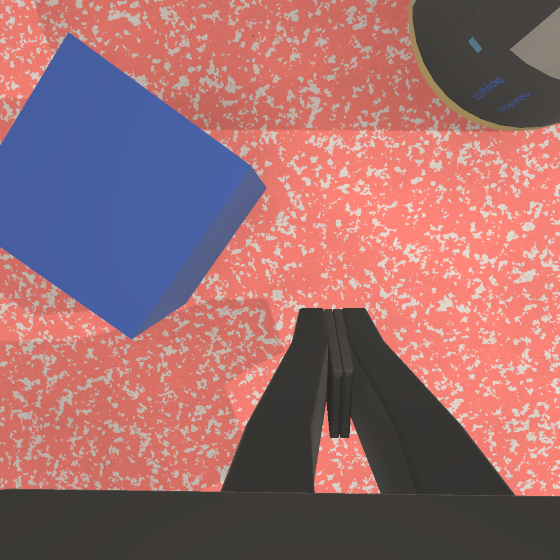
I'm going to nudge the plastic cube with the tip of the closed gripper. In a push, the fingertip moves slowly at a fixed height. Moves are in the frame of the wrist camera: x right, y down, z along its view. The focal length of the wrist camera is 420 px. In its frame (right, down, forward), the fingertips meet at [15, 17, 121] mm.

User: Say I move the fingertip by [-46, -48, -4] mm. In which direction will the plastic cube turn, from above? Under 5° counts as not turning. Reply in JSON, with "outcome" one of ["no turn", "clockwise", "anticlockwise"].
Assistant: {"outcome": "anticlockwise"}

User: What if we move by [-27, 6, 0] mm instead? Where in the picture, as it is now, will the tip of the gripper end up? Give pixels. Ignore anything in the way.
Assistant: [239, 360]

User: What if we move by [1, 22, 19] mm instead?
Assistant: [328, 396]

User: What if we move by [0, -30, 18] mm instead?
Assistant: [324, 238]

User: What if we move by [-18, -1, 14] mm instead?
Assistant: [269, 329]

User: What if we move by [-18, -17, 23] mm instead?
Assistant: [272, 279]
